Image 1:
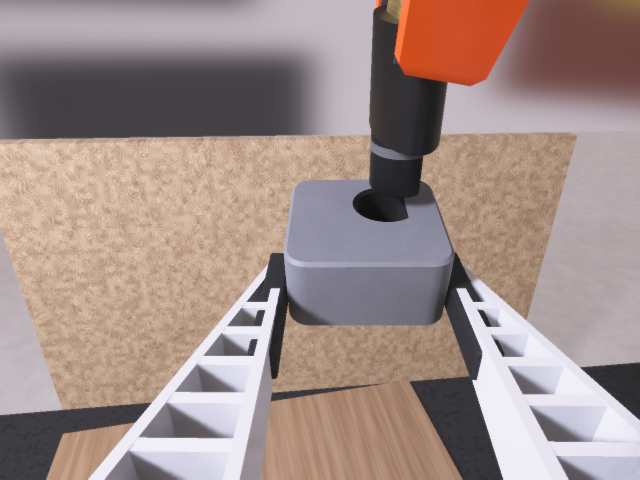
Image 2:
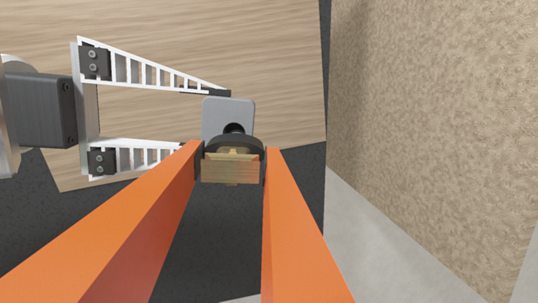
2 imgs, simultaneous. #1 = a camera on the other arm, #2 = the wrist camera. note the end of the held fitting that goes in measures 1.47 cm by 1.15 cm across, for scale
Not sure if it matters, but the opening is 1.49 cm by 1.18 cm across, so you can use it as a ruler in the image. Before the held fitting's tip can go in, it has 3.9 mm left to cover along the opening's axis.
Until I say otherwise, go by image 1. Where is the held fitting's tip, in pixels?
(397, 184)
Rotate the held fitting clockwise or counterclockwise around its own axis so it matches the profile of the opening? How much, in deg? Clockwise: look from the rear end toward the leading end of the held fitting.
Clockwise, 2°
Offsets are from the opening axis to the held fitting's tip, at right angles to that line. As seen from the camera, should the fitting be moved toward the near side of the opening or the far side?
near
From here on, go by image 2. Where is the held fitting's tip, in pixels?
(237, 139)
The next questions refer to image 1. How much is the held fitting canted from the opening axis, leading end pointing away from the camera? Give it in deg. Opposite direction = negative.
-3
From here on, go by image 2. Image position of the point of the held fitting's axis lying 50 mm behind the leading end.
(232, 159)
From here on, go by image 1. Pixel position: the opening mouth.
(384, 203)
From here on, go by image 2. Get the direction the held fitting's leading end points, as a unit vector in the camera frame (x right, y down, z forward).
[-0.07, -0.26, 0.96]
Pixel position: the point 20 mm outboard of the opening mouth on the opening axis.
(230, 139)
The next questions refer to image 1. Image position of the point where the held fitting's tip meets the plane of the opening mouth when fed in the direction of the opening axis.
(396, 197)
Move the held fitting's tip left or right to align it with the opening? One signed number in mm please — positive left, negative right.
2.8
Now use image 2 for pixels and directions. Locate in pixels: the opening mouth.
(234, 133)
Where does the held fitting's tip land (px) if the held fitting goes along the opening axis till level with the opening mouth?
(237, 138)
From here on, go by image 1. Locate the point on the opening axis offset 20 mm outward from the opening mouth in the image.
(390, 129)
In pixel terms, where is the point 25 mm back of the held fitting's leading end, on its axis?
(406, 85)
